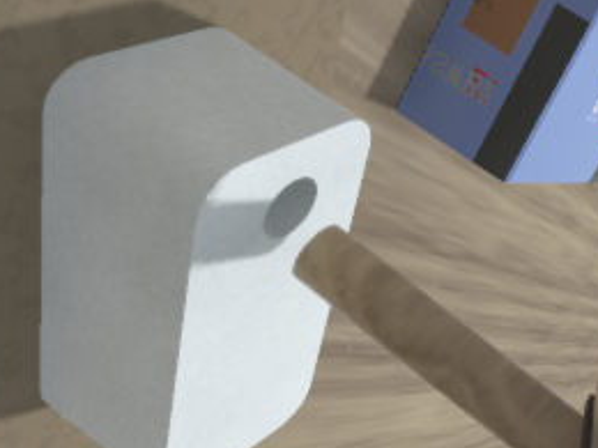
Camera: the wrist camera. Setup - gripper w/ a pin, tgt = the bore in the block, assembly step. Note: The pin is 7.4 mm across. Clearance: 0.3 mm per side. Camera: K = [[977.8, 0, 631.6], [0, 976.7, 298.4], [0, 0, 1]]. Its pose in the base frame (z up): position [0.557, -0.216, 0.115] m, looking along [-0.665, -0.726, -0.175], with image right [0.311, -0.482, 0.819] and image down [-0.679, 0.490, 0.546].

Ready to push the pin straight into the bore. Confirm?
No. Swing the pin's tail end 3 deg up in the image and 4 deg toward the camera, pivoting on its tip. Move the pin 2.2 mm up in the image and 1.7 mm toward the camera. Then push it straight in.
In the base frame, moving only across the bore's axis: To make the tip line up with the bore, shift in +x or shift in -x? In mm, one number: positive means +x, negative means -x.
+2.7
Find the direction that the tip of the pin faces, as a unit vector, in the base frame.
[0.08, 0.00, -1.00]
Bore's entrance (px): [291, 208]
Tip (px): [317, 251]
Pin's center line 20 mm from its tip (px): [458, 362]
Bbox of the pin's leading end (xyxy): [292, 224, 341, 278]
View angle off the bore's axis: 61 deg
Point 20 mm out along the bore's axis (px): [434, 308]
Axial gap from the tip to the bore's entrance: 4.7 mm
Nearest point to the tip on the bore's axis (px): [323, 231]
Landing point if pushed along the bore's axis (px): [285, 228]
